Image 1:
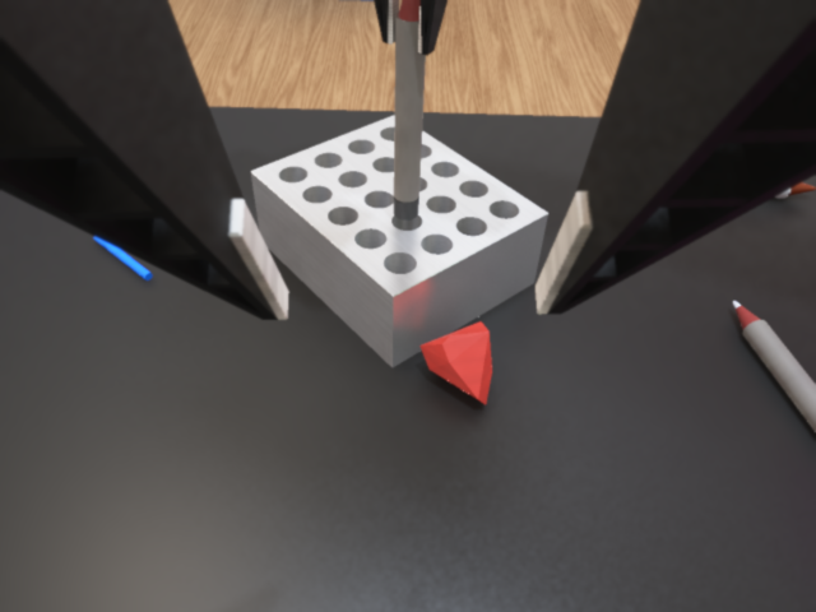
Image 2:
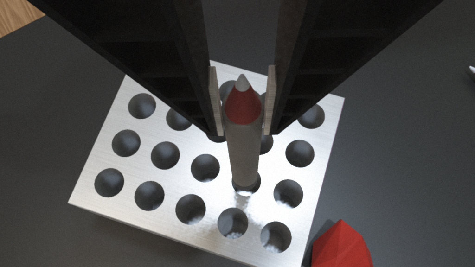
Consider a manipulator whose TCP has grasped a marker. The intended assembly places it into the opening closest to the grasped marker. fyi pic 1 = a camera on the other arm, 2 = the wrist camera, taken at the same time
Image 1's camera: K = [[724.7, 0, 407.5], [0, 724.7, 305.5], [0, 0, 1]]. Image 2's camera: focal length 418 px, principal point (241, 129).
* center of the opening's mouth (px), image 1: (407, 221)
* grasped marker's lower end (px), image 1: (405, 214)
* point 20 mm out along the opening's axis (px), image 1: (408, 183)
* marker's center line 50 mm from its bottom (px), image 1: (408, 110)
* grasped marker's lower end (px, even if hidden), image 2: (244, 179)
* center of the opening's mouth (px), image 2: (246, 180)
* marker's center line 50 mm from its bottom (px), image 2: (243, 147)
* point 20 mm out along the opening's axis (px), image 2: (246, 170)
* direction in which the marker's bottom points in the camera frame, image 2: [0.01, 0.33, 0.95]
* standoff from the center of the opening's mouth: 3.4 mm
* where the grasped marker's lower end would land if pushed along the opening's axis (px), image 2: (244, 180)
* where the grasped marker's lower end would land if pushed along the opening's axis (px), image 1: (405, 220)
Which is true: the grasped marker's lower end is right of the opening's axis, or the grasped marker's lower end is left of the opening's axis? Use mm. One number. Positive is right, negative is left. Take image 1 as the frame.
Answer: -0.6
